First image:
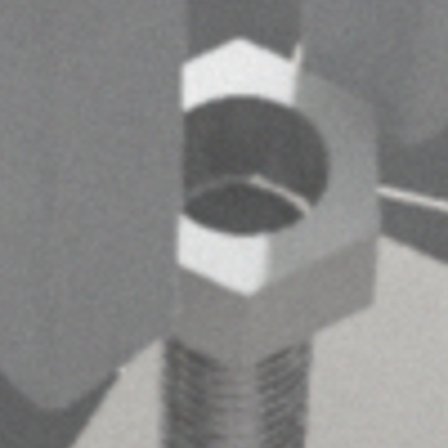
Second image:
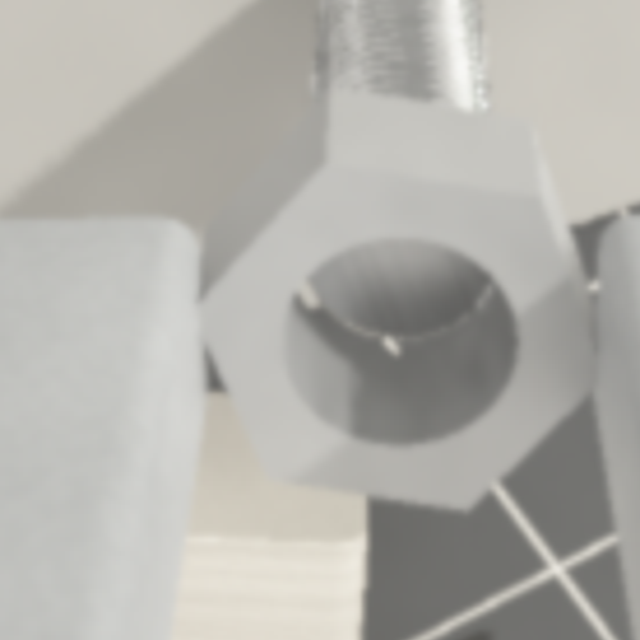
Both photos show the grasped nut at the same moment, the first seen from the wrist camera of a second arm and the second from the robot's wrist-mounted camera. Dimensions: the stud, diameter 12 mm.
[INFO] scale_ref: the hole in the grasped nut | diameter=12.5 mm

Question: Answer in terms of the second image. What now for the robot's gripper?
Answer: It's lined up and straight, so push it straight on.
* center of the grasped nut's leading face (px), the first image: (238, 244)
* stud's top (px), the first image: (240, 244)
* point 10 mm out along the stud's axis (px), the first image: (243, 165)
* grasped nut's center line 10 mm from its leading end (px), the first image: (242, 166)
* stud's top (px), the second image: (402, 253)
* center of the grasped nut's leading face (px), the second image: (399, 255)
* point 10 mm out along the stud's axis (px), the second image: (403, 340)
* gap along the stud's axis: 0 mm
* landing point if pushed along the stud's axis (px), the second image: (399, 254)
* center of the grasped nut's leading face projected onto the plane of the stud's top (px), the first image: (238, 245)
